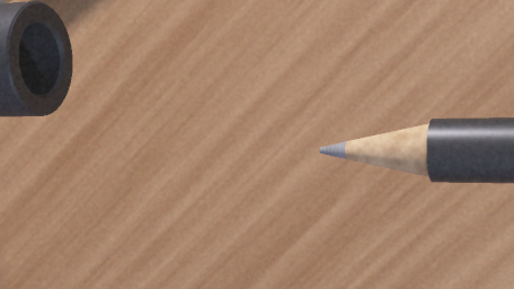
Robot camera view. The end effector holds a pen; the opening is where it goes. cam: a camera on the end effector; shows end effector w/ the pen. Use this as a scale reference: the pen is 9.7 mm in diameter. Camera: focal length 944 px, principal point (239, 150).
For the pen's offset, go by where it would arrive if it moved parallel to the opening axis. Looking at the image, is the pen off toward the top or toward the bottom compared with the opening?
It's off toward the bottom of the image.
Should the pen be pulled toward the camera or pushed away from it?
pulled
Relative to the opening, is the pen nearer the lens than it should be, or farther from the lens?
Farther
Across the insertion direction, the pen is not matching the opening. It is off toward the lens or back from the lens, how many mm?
Back from the lens, 6.2 mm.
